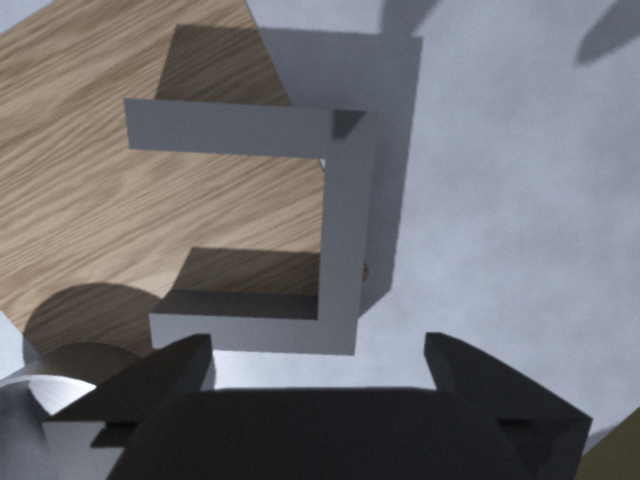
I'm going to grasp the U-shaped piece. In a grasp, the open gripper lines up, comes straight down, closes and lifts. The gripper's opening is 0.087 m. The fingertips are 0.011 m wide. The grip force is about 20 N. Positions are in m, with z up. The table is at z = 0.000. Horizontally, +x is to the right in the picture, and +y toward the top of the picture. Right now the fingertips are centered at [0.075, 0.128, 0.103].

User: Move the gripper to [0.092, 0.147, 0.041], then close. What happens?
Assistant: The fingers miss it, and close on air.

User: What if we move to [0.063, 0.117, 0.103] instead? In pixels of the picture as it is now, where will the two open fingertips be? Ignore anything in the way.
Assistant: [184, 366] and [392, 365]

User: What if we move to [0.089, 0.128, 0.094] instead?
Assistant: [248, 331] and [448, 330]

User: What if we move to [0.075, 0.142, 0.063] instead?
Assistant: [232, 274] and [403, 273]

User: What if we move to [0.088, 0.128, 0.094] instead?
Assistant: [248, 331] and [448, 329]
